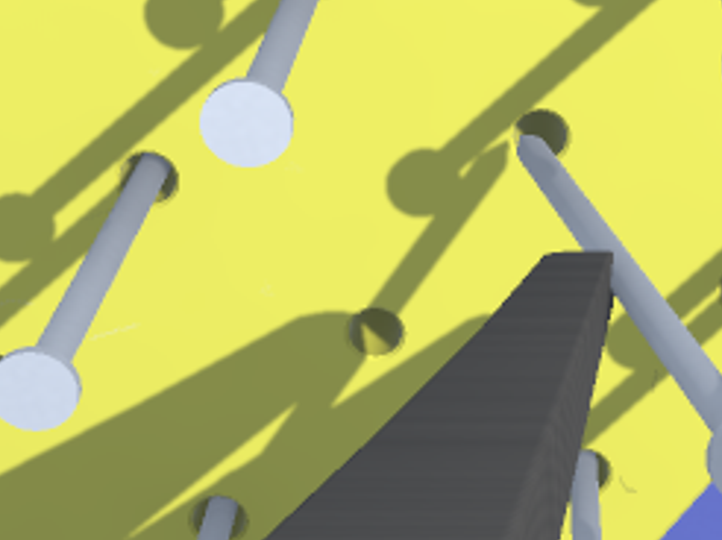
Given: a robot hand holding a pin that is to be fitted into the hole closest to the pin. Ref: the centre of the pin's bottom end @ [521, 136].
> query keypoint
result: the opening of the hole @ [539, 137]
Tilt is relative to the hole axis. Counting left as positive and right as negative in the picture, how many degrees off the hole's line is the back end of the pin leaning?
-13°

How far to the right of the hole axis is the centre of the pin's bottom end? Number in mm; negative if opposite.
-1.6

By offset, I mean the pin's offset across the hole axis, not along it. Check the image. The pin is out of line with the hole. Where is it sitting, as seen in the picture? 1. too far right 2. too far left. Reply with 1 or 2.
2

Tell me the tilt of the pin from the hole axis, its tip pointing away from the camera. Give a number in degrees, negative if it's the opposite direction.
1

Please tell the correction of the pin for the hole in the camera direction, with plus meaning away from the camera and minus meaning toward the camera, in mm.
+0.8 mm

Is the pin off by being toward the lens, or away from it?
Toward the lens, 0.8 mm.
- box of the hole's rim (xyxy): [512, 111, 566, 162]
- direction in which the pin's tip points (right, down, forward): [-0.36, -0.33, 0.87]
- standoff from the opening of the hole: 2.3 mm
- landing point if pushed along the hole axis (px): [521, 128]
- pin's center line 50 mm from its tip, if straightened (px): [517, 384]
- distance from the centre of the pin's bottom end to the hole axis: 1.8 mm
